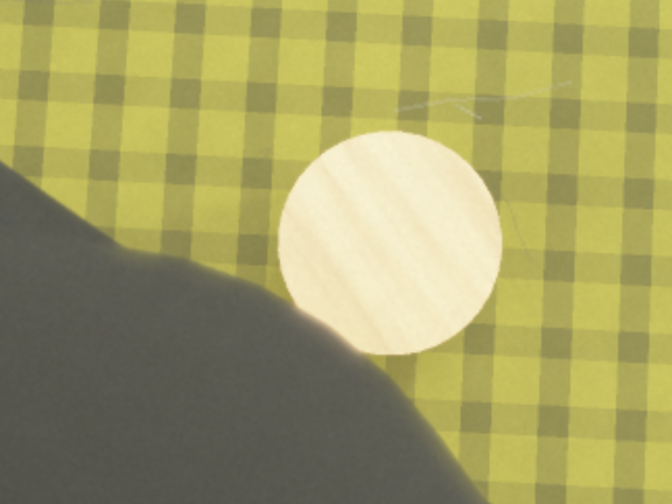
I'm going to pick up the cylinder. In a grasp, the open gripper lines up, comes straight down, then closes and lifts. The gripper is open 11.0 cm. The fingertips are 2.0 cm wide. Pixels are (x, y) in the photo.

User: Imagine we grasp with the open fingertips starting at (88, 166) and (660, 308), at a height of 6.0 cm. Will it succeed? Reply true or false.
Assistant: true
